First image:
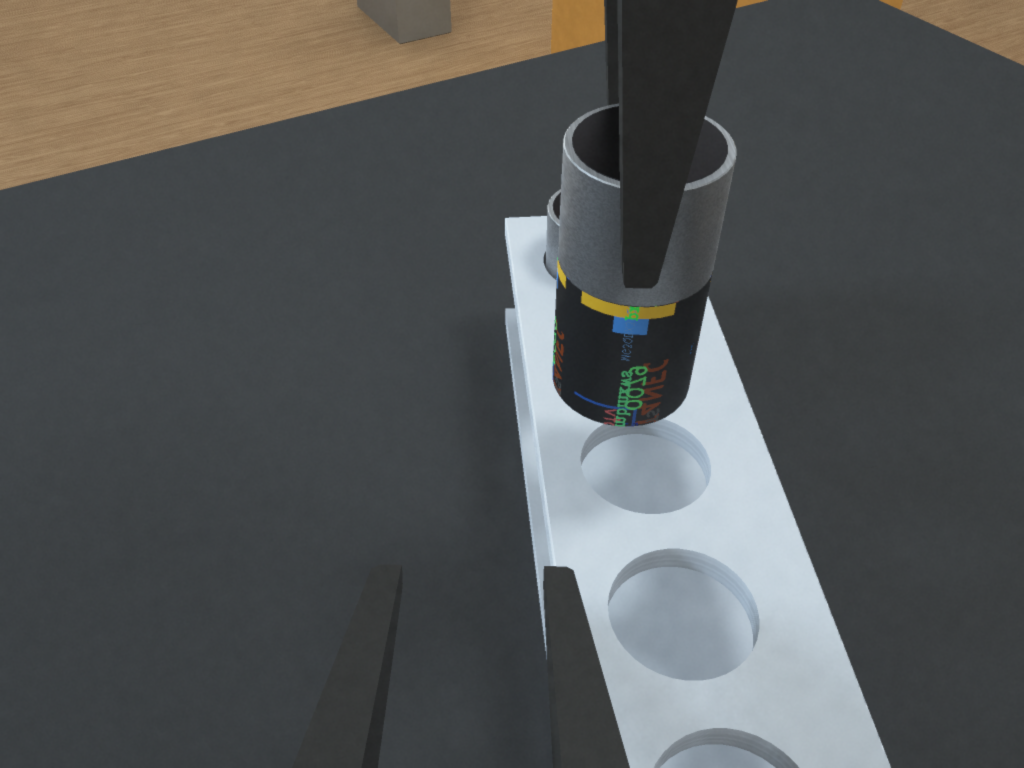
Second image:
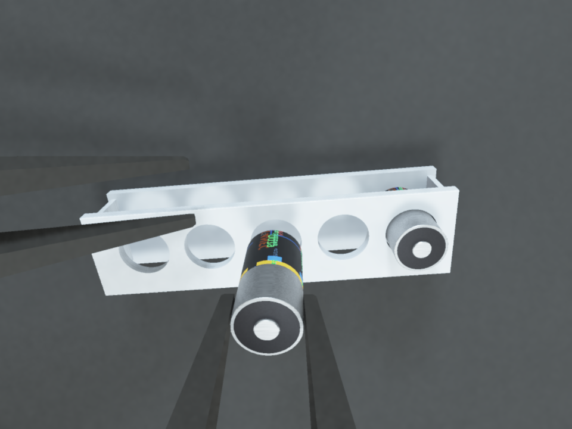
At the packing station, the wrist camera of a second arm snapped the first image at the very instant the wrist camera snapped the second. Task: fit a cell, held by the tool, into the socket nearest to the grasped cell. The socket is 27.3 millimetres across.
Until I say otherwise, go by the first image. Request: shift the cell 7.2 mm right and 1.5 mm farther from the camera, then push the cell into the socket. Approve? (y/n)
Yes. It's already straight, so go ahead.
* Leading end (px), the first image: (620, 377)
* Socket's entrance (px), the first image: (645, 462)
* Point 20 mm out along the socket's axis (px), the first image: (656, 394)
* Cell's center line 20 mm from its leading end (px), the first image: (630, 296)
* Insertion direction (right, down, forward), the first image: [0.00, 0.72, 0.70]
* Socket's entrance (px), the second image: (276, 242)
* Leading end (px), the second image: (274, 254)
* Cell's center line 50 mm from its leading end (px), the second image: (266, 328)
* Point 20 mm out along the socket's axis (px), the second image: (274, 262)
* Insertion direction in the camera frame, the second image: [0.00, -0.42, 0.91]
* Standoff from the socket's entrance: 24.7 mm
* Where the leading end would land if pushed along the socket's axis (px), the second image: (275, 230)
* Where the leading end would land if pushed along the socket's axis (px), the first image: (610, 462)
